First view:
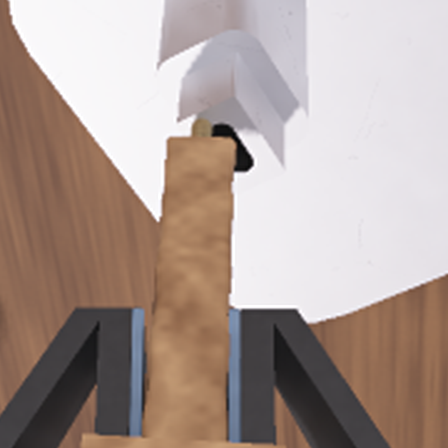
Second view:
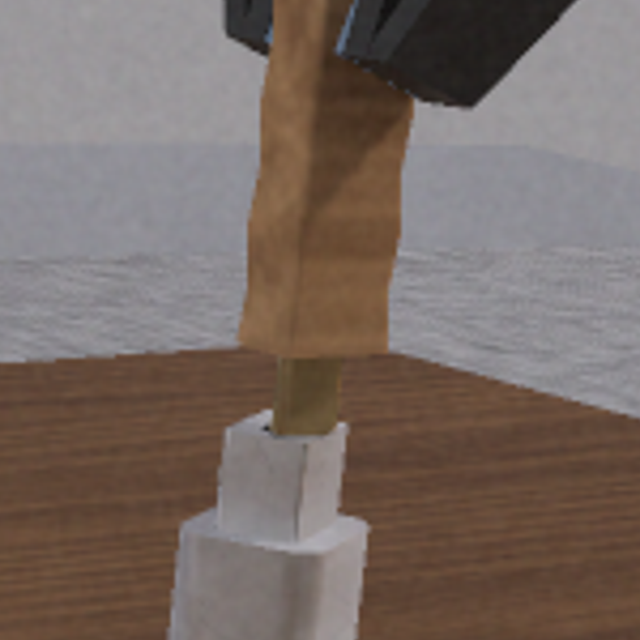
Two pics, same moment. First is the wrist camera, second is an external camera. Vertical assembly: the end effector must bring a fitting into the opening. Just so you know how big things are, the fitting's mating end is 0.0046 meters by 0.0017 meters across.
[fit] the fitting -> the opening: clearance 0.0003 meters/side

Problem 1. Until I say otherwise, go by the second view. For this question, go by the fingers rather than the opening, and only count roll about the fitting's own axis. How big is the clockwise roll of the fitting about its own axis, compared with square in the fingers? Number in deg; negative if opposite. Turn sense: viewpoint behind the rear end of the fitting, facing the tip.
1.9
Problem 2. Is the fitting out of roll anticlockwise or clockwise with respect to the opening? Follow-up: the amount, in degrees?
33.3° clockwise
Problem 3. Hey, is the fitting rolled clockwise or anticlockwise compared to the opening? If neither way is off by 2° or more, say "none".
clockwise
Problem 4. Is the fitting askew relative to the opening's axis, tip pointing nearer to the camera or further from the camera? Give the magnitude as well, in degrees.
0.0°
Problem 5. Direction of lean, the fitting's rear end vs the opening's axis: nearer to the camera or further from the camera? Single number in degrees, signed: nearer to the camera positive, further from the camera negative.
0.0
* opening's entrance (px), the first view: (231, 148)
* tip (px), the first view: (200, 141)
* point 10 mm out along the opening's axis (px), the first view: (227, 229)
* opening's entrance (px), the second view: (287, 426)
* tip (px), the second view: (303, 432)
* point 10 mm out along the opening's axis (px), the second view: (305, 266)
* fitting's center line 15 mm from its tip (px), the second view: (328, 188)
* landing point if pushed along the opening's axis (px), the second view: (302, 435)
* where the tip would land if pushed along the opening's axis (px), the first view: (201, 140)
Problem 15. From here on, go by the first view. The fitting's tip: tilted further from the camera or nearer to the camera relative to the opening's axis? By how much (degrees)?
0.5° further
